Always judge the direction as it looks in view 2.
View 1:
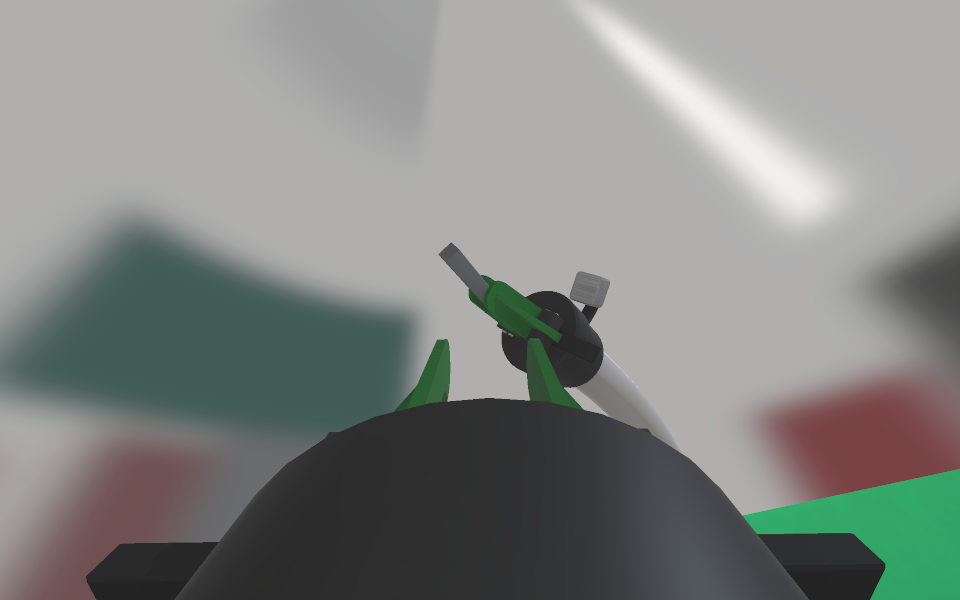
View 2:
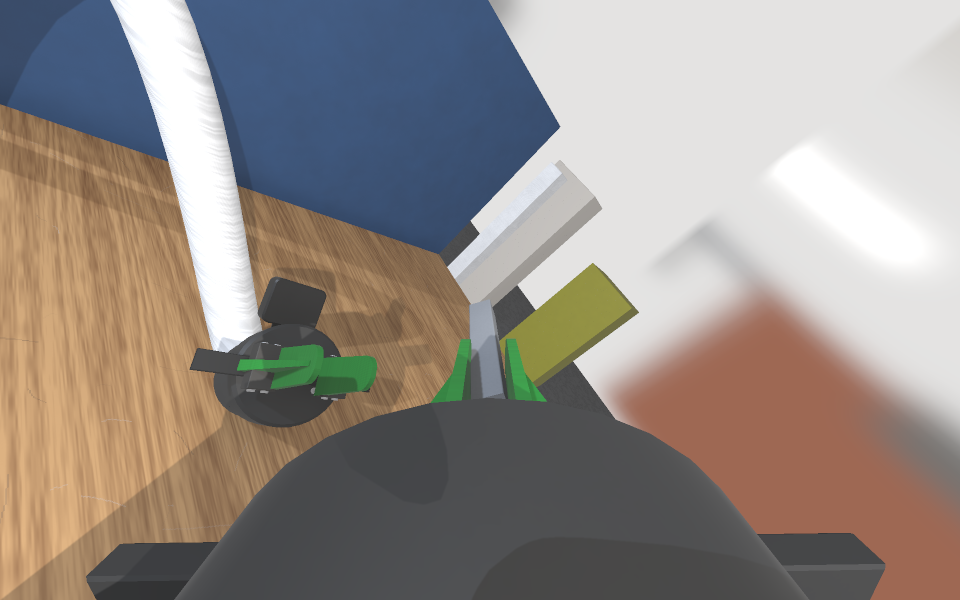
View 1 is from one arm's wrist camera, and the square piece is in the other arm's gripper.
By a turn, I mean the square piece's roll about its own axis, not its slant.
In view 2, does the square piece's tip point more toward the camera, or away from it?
away

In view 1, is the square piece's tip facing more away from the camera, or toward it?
toward

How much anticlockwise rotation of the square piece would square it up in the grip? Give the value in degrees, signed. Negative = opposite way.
-15
